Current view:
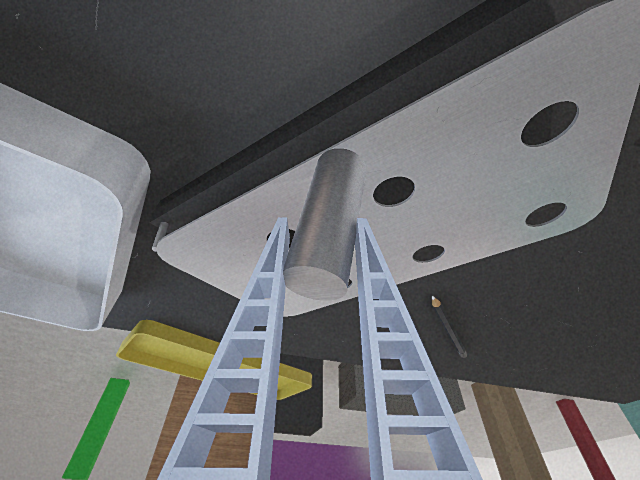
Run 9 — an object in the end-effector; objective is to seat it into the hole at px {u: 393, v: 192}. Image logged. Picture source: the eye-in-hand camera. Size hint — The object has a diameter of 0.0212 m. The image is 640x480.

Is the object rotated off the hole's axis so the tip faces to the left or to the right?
right
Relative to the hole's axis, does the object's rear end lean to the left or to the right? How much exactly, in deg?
14° left
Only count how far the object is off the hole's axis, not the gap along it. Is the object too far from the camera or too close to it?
Too close to the camera, by 35.0 mm.
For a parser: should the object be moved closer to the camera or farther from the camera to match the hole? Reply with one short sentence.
It should be moved farther from the camera.
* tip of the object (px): (341, 169)
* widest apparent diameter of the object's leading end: 50 px
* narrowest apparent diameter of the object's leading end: 39 px
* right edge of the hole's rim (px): (415, 187)
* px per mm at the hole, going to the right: 2.0
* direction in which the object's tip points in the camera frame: [0.20, -0.79, 0.58]
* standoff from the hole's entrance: 12.4 mm
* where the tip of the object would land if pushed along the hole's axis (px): (338, 151)
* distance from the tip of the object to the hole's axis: 40.8 mm
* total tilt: 15°
